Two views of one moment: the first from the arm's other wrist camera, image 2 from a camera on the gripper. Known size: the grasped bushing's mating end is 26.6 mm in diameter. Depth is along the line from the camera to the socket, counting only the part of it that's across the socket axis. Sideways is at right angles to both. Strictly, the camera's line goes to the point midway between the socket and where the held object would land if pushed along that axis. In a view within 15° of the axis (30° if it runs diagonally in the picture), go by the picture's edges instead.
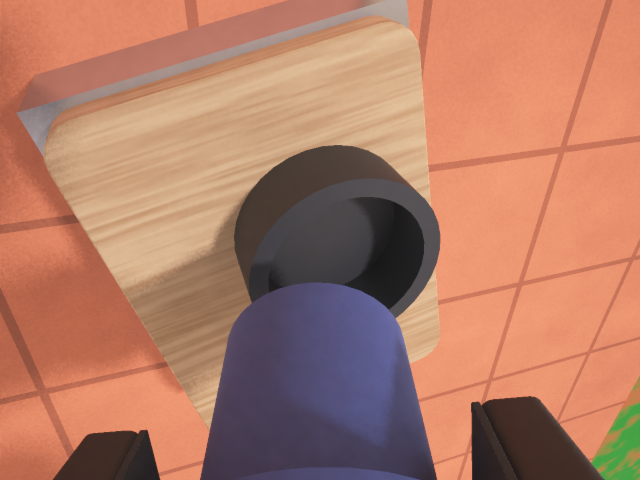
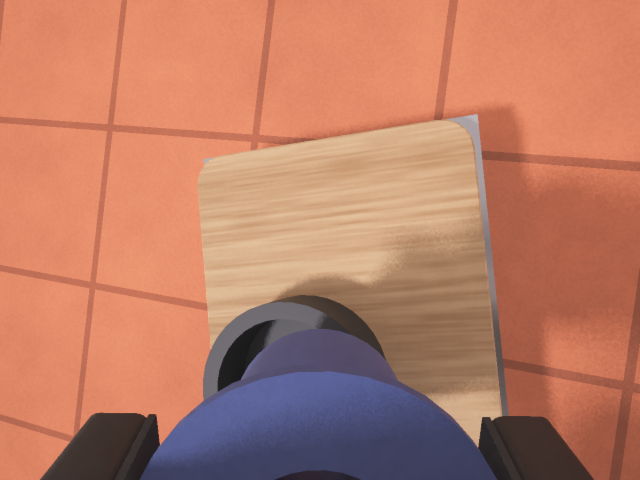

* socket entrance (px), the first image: x=349, y=270
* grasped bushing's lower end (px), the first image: x=315, y=353
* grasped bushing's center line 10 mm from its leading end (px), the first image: x=316, y=407
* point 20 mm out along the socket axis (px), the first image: x=401, y=353
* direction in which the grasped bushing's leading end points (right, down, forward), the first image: [-0.02, -0.52, 0.85]
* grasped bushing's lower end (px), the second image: x=319, y=412
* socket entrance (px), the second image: x=285, y=395
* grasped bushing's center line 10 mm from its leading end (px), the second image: x=319, y=443
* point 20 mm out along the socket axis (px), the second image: x=237, y=434
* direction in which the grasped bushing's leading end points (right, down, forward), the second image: [0.00, -0.08, 1.00]
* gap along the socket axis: 13.2 mm
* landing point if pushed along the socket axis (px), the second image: x=340, y=388
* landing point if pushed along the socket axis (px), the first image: x=291, y=298
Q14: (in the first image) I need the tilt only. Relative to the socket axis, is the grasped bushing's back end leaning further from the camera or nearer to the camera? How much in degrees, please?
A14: 9° nearer
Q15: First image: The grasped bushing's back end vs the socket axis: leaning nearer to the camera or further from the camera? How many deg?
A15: 9° nearer
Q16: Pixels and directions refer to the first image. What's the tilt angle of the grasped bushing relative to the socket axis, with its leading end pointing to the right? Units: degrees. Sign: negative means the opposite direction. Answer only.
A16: 15
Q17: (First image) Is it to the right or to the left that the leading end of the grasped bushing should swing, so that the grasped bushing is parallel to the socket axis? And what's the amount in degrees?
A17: 15° left
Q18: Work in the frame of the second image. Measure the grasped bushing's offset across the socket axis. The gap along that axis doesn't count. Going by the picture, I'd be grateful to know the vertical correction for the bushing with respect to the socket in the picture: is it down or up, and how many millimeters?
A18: Down, 2.2 mm
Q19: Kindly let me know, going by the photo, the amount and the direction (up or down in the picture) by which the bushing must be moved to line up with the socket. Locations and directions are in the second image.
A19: Down, 2.2 mm
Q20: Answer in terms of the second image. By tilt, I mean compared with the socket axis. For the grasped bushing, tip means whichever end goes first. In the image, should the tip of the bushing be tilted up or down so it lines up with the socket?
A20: down
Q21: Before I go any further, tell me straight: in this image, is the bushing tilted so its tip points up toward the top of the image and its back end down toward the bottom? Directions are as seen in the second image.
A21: Yes
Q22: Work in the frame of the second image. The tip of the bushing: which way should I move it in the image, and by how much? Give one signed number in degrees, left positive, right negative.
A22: -17°
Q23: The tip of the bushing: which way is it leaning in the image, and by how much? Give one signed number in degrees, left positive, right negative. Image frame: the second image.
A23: 17°
